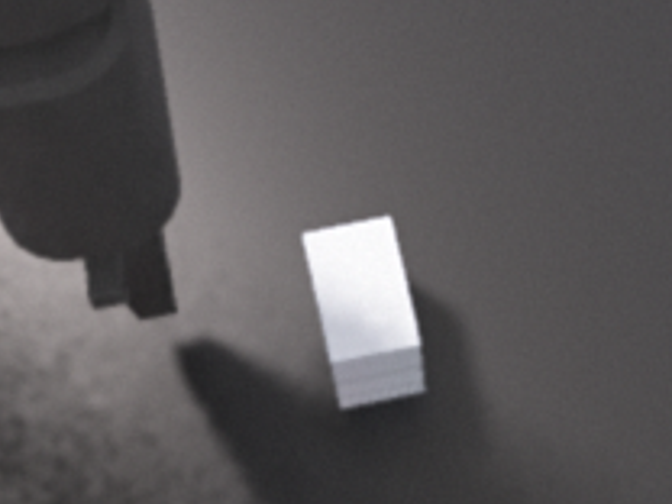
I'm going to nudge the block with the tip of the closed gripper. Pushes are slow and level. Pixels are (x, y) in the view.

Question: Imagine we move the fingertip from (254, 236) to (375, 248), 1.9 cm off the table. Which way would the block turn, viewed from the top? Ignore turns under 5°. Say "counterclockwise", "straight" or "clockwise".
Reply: clockwise
